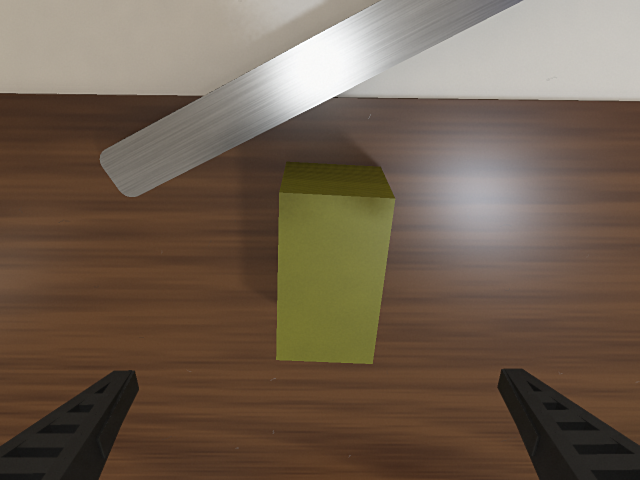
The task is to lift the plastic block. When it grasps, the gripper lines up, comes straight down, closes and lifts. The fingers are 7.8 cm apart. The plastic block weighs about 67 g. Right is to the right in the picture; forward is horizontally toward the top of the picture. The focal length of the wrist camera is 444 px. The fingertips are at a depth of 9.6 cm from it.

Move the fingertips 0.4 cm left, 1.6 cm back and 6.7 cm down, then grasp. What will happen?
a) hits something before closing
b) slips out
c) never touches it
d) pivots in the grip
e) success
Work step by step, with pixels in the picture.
Open fingertips: (200, 281) and (412, 281)
Their height above the table: 1.9 cm
Way in: clear.
The fingers overlap it by 1.5 cm from their tips.
Width at the pads: 3.4 cm
Once gripped, the pads press on it about 5° from head-on.
Weight: about 67 g
Center of mass: (329, 262), 0.7 cm horizontally from the middle of where it's gripped
The pads can hold that.
Answer: e

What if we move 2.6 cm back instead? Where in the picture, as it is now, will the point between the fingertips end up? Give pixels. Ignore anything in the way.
(318, 461)

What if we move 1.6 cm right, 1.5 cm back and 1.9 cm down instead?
(378, 370)

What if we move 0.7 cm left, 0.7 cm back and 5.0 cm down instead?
(297, 286)
